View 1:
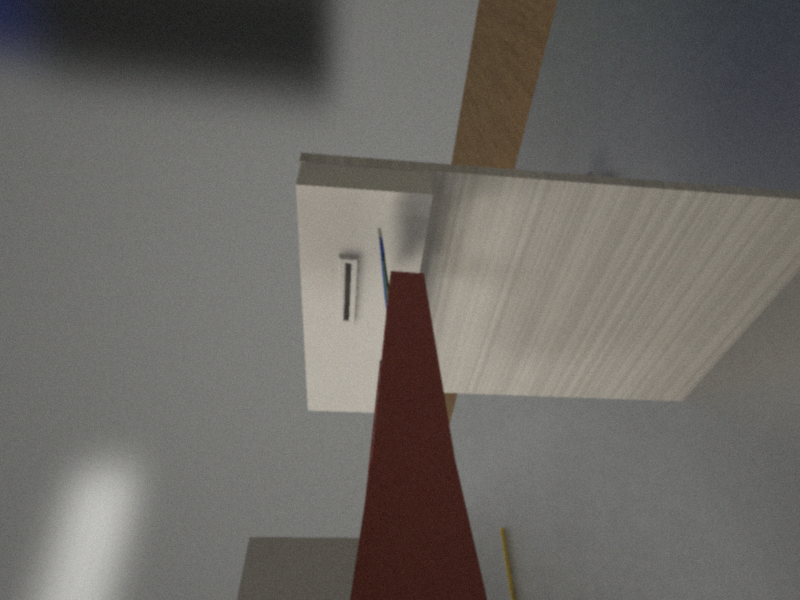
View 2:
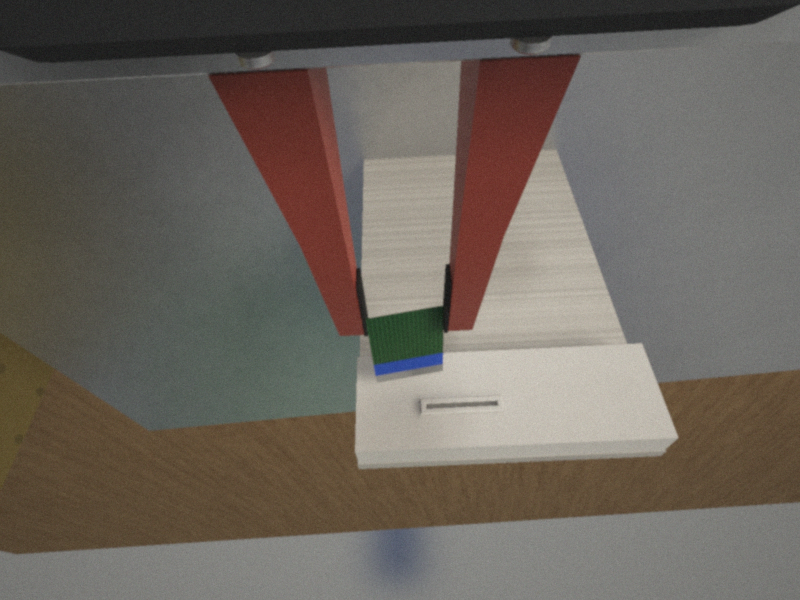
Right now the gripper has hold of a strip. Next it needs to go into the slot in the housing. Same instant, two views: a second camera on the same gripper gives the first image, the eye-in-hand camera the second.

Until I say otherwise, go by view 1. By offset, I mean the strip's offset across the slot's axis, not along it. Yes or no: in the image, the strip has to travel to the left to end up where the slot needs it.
Yes
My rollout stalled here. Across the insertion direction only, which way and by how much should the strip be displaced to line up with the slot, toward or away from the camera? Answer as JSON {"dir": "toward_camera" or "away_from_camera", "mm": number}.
{"dir": "away_from_camera", "mm": 16}
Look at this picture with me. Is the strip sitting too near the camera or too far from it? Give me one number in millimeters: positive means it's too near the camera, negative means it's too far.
+16 mm
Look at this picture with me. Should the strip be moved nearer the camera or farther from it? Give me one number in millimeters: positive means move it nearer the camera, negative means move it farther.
-16 mm
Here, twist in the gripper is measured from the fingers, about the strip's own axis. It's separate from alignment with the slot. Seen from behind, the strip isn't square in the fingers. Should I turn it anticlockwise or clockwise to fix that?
clockwise
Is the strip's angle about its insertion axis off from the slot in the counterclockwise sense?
Yes.
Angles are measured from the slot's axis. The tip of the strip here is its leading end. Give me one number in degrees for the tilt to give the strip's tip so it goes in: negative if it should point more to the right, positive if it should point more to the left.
-5°
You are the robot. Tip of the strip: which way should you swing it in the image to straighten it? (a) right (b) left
a
